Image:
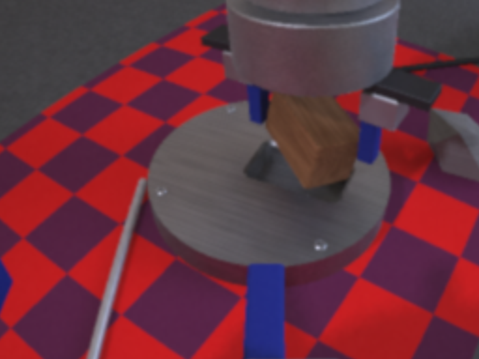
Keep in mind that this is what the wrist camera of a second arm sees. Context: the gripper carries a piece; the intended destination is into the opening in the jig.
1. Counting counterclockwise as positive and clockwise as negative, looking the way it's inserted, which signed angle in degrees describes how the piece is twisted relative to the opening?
-41°

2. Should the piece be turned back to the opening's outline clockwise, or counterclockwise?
counterclockwise

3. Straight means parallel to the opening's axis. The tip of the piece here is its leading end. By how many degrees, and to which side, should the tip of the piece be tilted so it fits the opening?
9° to the right

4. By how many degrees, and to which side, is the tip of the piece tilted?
9° to the left

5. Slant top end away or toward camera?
away

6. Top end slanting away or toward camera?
toward

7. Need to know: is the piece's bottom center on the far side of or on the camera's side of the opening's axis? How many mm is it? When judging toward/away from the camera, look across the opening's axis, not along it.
Far side, 7.3 mm

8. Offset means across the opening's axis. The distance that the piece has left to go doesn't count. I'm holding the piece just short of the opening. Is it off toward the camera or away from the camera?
It's off away from the camera.

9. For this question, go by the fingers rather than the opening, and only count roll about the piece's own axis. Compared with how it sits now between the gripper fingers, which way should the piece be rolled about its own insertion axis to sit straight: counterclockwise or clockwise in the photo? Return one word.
counterclockwise

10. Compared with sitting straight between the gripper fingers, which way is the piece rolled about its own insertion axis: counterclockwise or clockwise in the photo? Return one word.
clockwise

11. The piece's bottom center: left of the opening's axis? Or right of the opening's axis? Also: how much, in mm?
Right, 2.7 mm

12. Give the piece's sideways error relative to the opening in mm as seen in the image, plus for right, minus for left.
+2.7 mm
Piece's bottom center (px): [305, 150]
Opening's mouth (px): [299, 169]
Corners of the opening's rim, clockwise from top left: [266, 141], [353, 166], [336, 202], [244, 173]
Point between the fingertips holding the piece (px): [311, 137]
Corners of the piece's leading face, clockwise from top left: [263, 125], [306, 117], [350, 178], [304, 189]
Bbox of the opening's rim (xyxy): [244, 141, 353, 202]
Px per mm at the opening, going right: 1.7
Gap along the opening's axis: 9.0 mm
